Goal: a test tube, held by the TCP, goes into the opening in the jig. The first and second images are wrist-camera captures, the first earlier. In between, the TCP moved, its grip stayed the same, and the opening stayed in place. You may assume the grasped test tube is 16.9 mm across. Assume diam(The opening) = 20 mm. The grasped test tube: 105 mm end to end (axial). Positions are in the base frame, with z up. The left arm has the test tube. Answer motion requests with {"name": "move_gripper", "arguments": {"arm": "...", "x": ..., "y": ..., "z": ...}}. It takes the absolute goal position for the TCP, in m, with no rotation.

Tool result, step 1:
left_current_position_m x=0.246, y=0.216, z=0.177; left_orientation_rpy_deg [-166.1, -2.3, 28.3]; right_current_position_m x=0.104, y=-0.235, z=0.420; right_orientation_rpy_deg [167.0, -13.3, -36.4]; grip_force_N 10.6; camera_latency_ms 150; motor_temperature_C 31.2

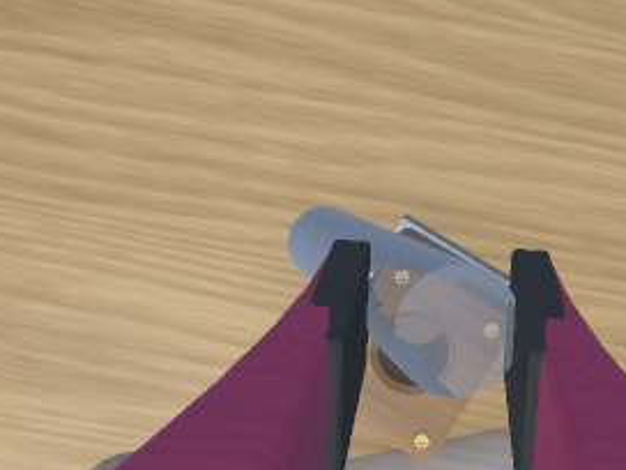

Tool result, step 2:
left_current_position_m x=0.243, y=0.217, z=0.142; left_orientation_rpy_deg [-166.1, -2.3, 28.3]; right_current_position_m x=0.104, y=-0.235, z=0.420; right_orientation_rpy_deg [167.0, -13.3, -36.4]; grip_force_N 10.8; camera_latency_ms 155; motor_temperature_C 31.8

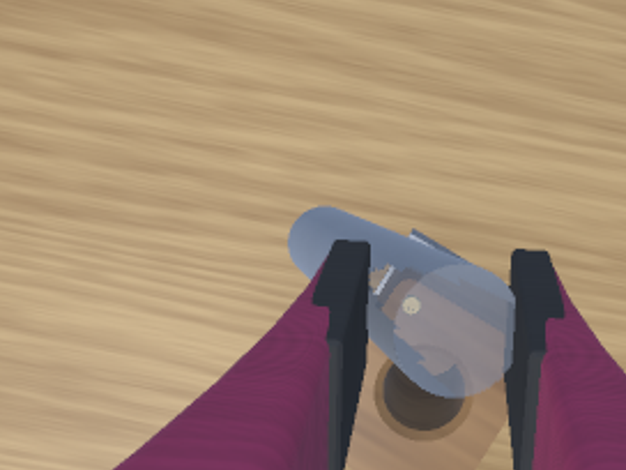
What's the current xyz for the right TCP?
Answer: x=0.104, y=-0.235, z=0.420
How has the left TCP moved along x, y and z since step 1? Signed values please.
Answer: x=-0.003, y=0.001, z=-0.035
